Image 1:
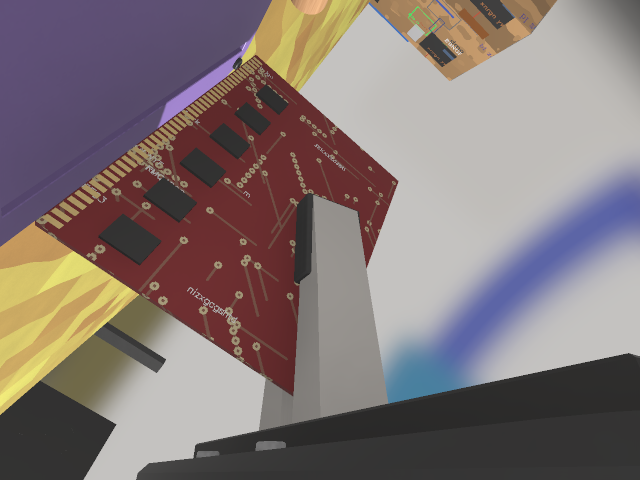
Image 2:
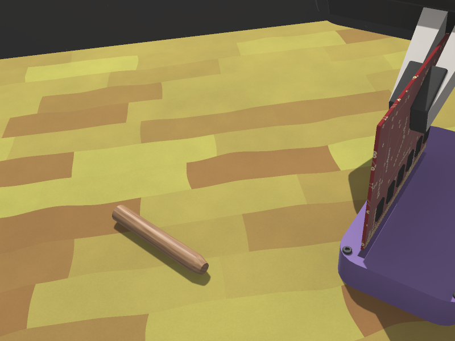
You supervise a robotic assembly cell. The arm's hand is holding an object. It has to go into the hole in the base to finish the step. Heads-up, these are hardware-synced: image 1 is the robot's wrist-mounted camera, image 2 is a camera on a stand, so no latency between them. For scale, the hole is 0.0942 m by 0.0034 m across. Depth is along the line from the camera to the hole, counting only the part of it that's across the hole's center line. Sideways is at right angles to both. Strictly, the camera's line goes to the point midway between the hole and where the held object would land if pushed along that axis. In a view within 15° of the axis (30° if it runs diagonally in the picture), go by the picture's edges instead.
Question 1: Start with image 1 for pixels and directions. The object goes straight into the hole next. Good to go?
Yes. It's lined up and straight, so push it straight in.

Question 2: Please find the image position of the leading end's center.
(177, 114)

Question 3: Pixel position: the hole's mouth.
(160, 104)

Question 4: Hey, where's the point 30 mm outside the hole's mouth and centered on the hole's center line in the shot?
(250, 175)

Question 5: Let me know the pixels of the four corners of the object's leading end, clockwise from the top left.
(44, 213), (252, 56), (250, 60), (44, 217)

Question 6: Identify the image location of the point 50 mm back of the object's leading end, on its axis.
(317, 227)

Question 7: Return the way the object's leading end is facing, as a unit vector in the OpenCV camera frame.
[-0.77, -0.61, -0.21]

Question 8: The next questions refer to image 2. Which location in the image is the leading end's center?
(396, 192)

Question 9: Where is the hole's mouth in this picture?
(395, 198)

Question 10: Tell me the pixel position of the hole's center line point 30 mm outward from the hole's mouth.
(404, 153)

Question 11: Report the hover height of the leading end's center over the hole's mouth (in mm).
4.7 mm

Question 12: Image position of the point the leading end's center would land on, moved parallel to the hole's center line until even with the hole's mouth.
(395, 199)

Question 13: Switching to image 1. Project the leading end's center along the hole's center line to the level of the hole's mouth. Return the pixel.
(162, 103)
